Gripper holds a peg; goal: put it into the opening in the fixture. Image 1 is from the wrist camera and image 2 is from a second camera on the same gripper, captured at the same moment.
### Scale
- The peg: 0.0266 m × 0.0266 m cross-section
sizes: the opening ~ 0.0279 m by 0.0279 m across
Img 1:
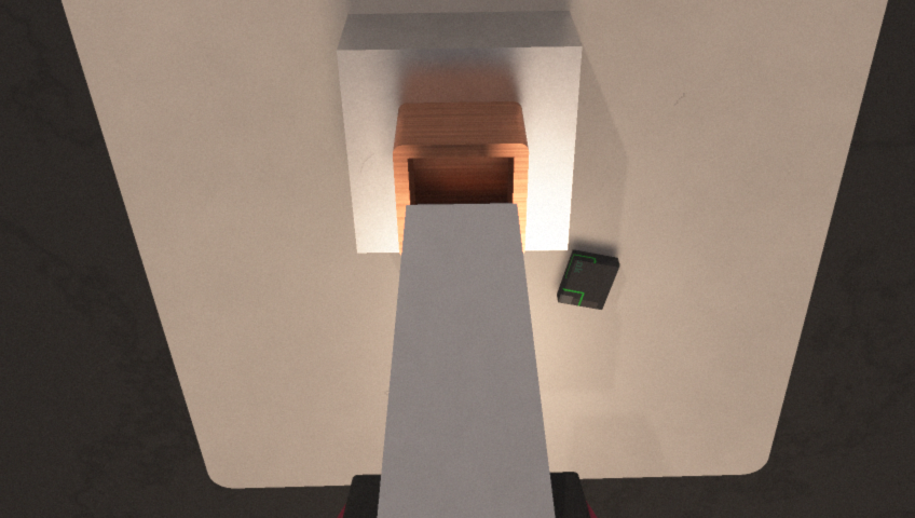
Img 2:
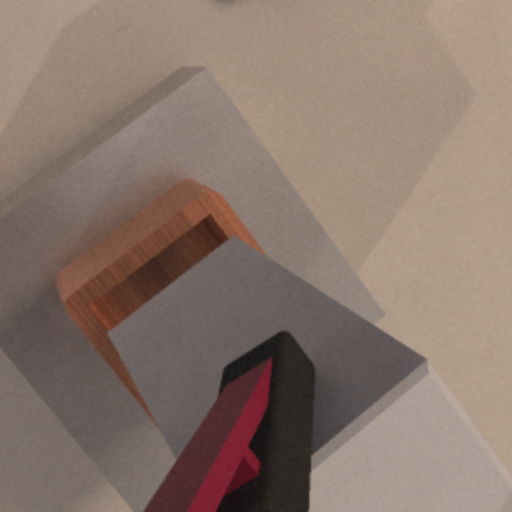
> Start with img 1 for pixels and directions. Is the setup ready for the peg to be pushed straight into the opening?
Yes. It's lined up and straight, so guide it straight in.

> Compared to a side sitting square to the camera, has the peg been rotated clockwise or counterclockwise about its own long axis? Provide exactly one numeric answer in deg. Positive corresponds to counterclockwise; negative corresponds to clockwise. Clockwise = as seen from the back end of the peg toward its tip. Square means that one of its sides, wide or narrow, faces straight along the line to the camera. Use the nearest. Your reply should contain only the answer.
0
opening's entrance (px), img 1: [461, 203]
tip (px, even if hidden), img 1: [462, 248]
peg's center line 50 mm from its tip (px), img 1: [464, 388]
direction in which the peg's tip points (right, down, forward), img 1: [0.00, -0.57, 0.82]
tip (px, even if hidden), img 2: [216, 342]
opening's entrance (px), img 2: [194, 316]
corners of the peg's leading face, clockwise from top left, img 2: [114, 332], [231, 241], [313, 351], [200, 443]
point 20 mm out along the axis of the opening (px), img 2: [214, 339]
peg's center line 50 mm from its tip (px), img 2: [288, 422]
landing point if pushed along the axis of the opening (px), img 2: [193, 317]
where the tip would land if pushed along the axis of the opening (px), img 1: [461, 202]
